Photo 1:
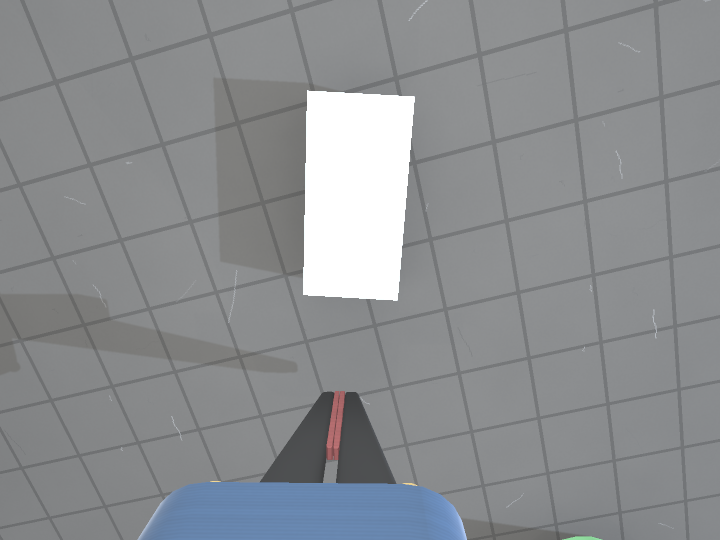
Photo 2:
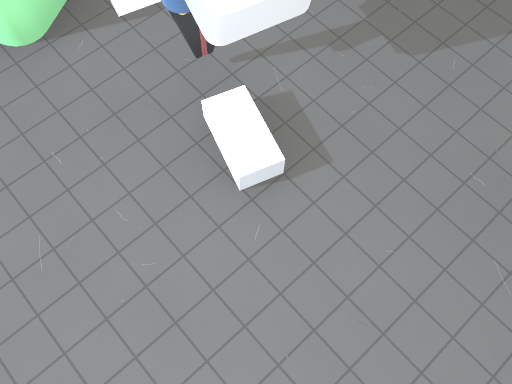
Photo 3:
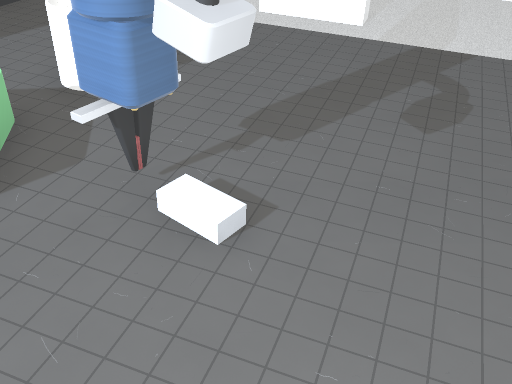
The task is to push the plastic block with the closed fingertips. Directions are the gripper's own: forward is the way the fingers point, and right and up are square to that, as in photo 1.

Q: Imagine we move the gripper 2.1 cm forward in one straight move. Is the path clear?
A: No.

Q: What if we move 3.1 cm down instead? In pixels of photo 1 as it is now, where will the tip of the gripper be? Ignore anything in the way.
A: [341, 469]

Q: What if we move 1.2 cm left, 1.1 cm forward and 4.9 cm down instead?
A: [314, 485]

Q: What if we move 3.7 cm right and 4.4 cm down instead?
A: [437, 498]

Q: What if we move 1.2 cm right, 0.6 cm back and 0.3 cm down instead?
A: [374, 413]
